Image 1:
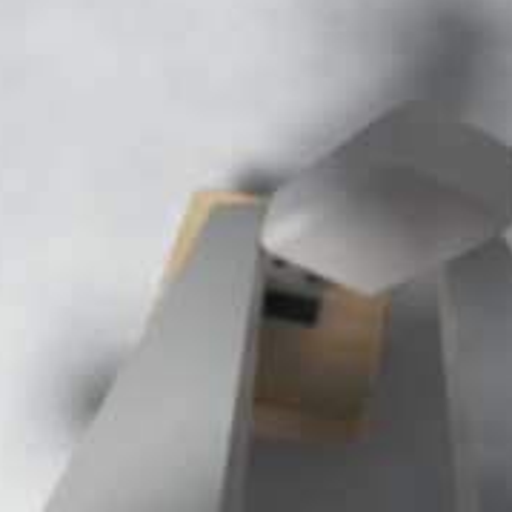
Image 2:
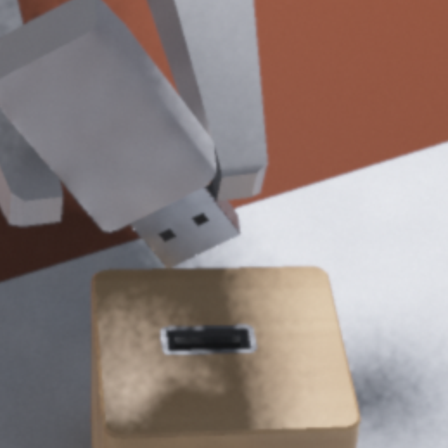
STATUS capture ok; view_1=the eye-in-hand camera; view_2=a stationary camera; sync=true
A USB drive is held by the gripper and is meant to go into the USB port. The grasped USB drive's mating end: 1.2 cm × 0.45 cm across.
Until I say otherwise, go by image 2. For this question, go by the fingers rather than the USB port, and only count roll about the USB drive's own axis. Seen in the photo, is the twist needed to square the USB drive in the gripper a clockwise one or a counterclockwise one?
It's a counterclockwise twist.
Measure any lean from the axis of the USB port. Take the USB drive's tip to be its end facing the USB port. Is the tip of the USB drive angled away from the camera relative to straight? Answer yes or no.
yes
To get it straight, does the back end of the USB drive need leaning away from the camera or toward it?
Away from the camera
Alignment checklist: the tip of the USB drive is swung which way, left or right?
right
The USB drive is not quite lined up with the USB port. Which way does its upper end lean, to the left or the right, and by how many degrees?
To the left, 32°
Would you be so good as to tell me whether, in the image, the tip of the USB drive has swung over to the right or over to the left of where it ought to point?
It has swung 32° over to the right.
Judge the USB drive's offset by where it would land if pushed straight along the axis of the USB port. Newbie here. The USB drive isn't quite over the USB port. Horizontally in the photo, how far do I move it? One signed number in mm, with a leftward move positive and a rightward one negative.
-1.5 mm
